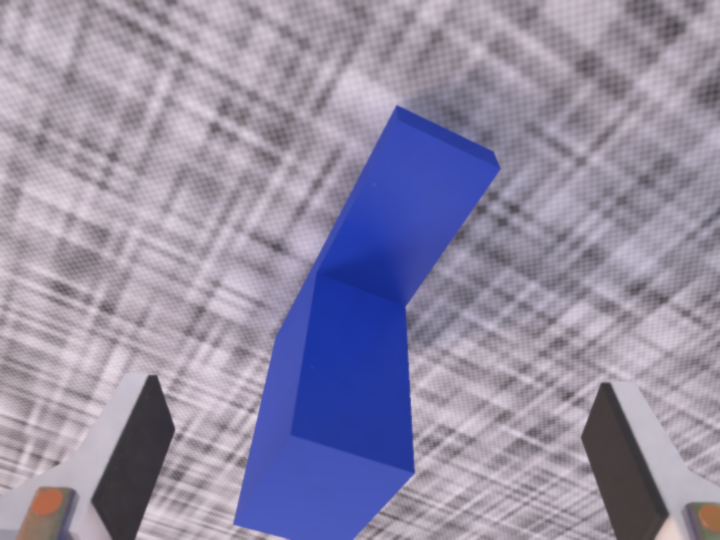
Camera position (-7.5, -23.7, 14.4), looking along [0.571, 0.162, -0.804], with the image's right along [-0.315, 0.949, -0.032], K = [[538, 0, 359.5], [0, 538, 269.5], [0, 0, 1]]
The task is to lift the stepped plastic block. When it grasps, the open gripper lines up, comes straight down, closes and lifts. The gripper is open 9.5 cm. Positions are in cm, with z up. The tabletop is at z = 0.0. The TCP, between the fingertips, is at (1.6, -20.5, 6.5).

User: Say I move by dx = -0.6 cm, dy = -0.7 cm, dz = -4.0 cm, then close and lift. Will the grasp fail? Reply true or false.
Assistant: true

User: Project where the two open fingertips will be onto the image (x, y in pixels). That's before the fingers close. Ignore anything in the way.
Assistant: (190, 269) and (532, 273)
